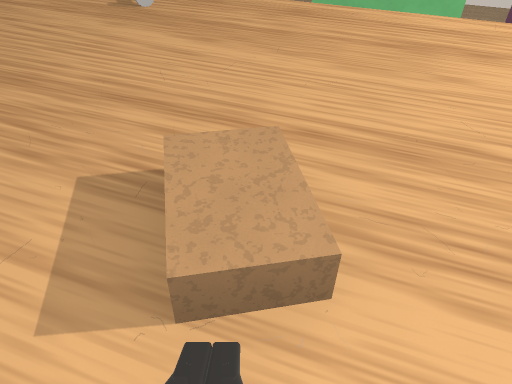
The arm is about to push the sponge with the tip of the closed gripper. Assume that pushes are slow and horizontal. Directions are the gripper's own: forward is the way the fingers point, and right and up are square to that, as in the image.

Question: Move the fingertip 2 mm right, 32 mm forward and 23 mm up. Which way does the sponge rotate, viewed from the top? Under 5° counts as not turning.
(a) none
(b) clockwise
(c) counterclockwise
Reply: a

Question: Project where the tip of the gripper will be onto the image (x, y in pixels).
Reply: (226, 264)

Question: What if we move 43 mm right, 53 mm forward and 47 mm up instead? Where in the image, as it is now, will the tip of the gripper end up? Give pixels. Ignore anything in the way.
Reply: (327, 196)
